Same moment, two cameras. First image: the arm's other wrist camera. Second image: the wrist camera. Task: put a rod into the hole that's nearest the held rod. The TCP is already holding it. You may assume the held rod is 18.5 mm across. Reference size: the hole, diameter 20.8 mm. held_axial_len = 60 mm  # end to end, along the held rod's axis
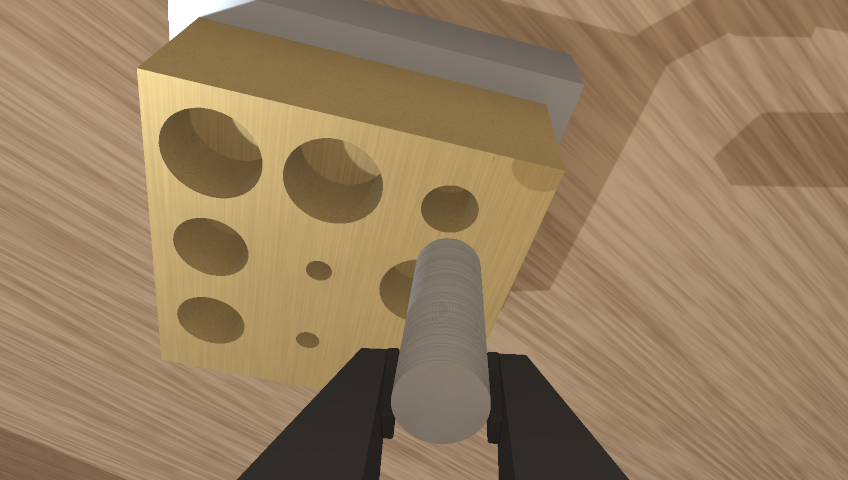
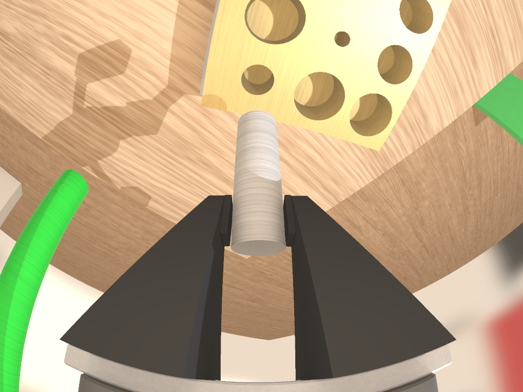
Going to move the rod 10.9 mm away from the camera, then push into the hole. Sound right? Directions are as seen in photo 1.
Not yet. Swing the rod's tail end 16 deg away from the camera, pivoting on its tip. Then make that move, and push it straight in.
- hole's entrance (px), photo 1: (449, 209)
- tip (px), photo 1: (448, 268)
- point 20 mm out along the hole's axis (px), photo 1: (448, 244)
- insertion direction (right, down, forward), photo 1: [0.05, -0.62, 0.79]
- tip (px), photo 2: (257, 125)
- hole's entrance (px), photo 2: (257, 80)
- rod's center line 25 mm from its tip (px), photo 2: (257, 165)
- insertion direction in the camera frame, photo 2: [-0.01, -0.69, 0.72]
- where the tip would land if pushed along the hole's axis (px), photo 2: (257, 95)
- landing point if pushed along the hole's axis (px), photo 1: (450, 183)
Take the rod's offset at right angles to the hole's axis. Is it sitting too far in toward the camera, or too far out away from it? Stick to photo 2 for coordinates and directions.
Too far out away from it
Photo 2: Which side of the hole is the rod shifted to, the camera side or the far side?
The far side, 10.9 mm.
